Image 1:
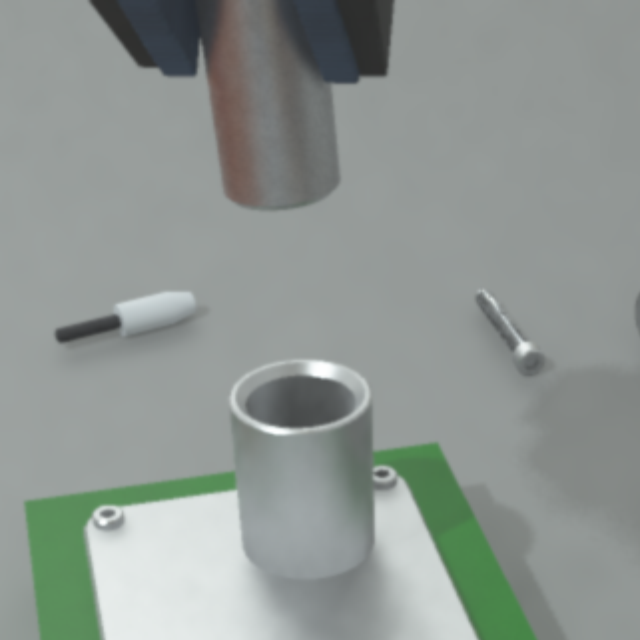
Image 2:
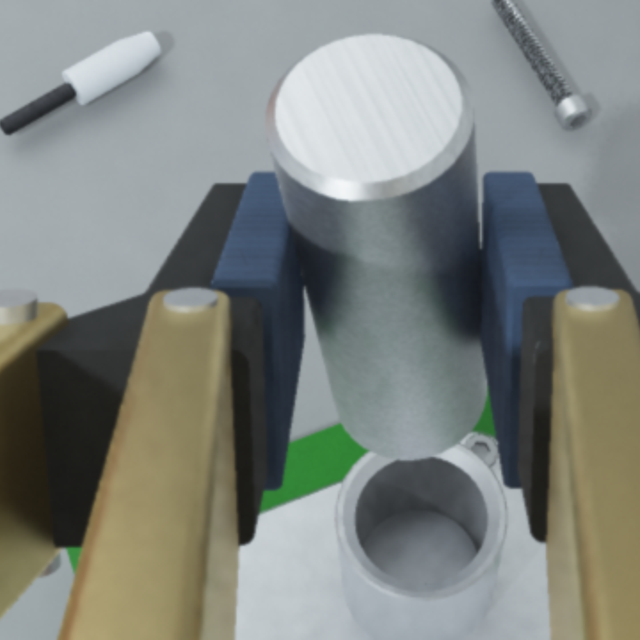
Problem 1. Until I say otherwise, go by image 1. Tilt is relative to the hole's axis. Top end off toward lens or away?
away
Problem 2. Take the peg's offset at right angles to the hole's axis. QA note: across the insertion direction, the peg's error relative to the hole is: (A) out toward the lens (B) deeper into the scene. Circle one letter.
B
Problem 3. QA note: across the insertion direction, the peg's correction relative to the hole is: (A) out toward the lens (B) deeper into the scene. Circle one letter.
A
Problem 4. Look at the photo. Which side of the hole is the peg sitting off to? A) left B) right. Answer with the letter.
A
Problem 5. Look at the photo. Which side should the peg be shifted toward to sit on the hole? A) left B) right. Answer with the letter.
B
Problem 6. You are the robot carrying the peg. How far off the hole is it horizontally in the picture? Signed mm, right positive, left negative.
-1.0 mm
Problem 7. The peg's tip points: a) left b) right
b
